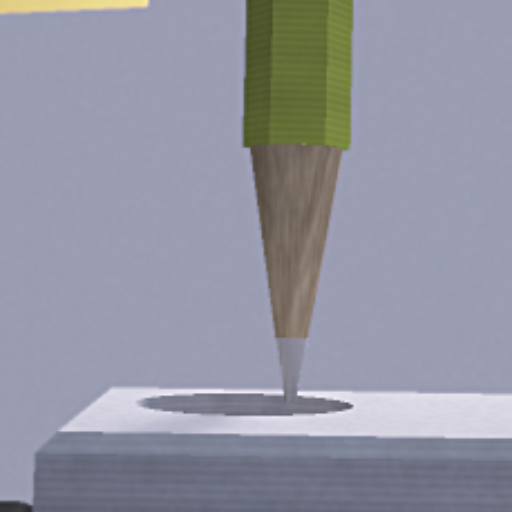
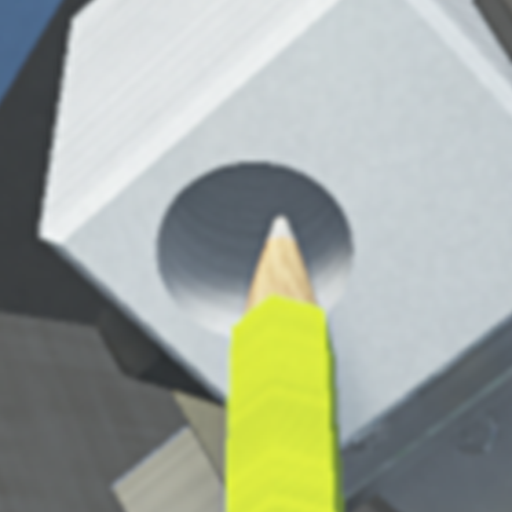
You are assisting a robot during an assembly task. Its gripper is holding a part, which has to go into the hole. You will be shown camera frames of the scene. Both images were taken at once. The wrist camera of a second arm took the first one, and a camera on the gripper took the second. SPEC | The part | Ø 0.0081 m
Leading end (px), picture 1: (290, 401)
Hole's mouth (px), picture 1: (244, 403)
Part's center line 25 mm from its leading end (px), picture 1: (298, 65)
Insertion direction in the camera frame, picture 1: [-0.02, 0.99, -0.11]
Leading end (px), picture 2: (281, 222)
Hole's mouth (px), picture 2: (254, 252)
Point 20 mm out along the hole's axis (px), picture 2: (254, 383)
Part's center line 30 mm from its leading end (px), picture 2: (284, 424)
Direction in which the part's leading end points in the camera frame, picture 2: [-0.01, -0.63, 0.78]
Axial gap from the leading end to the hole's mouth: 0.2 mm
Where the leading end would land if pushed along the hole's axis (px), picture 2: (281, 221)
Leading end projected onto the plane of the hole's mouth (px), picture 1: (290, 403)
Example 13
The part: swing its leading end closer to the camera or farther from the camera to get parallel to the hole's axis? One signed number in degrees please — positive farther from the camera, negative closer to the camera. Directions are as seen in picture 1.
0
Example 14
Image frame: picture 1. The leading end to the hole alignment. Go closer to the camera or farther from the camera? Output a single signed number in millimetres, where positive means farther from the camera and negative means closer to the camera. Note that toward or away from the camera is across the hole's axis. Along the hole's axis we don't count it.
-0.6
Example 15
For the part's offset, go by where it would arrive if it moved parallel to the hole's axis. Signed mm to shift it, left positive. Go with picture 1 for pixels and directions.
3.4 mm
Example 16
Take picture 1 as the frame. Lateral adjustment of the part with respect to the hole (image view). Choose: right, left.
Left
